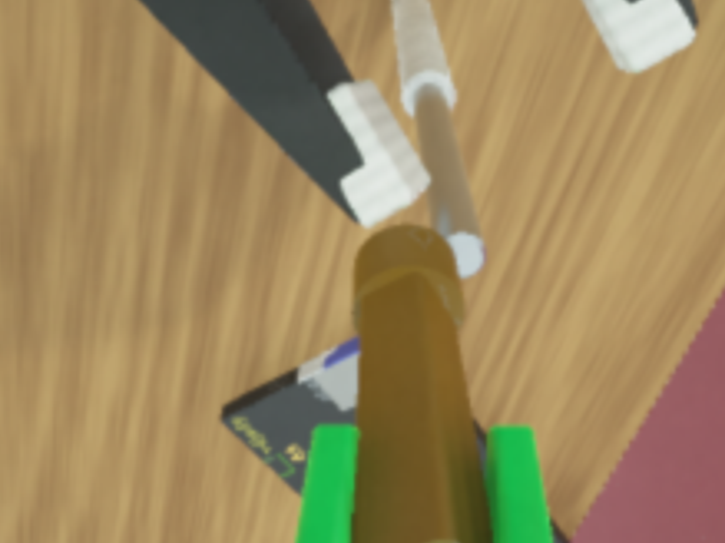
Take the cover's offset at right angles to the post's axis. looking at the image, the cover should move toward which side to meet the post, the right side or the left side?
the right side

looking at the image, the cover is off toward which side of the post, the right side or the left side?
the left side
